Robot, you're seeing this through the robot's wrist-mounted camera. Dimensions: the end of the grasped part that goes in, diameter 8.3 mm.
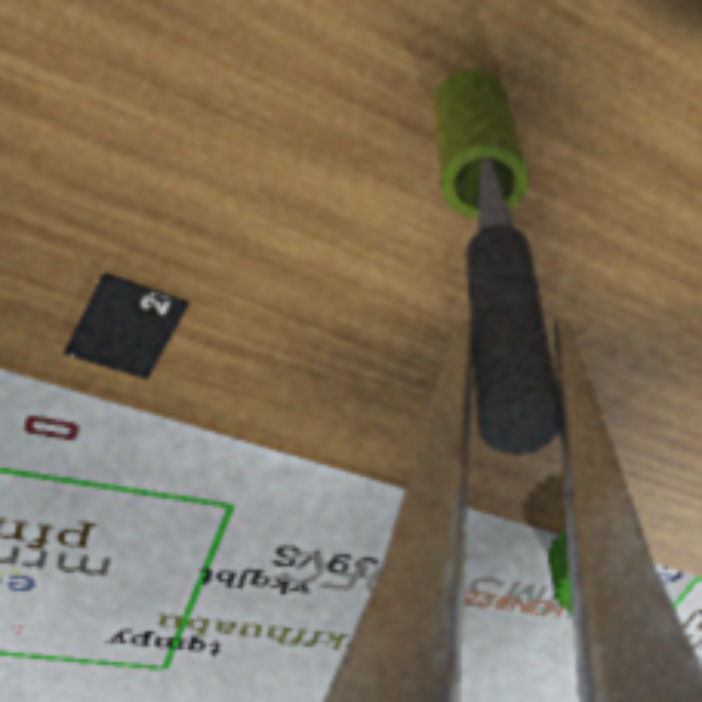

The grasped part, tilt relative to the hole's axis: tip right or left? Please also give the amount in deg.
right, 2 degrees

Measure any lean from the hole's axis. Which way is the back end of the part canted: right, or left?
It's canted left.

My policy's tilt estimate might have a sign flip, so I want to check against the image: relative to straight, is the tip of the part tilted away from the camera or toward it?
The tip is tilted away from the camera.

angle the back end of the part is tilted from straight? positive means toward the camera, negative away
+3°

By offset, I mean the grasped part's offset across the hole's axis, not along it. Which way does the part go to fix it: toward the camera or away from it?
Away from the camera, 7.7 mm.

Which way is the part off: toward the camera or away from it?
Toward the camera, 7.7 mm.

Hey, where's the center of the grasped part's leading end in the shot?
(486, 160)

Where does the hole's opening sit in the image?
(485, 183)

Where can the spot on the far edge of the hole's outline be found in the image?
(489, 208)

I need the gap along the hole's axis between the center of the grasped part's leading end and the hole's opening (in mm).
3.0 mm

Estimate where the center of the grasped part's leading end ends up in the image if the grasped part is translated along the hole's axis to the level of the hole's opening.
(485, 153)

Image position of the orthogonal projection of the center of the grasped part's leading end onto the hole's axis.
(486, 191)

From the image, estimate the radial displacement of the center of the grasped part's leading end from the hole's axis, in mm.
7.8 mm
